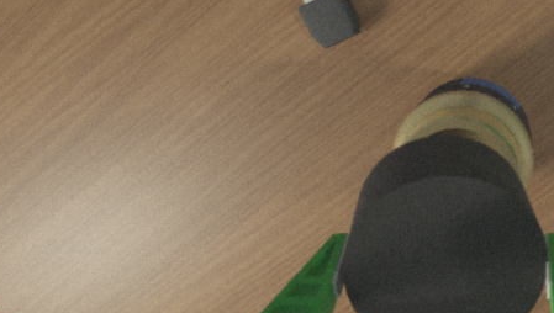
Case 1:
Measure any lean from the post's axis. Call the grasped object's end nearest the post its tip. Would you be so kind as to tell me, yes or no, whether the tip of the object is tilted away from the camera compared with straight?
No

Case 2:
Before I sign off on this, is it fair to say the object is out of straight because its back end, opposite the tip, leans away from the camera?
Yes

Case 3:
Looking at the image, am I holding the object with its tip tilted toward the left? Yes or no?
Yes

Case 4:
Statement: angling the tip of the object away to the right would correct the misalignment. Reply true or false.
true

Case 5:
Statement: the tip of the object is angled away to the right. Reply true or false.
false

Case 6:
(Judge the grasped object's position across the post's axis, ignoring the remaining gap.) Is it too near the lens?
No

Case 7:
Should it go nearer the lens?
Yes

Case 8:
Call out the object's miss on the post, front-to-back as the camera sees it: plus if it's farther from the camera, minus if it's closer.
+1.6 mm
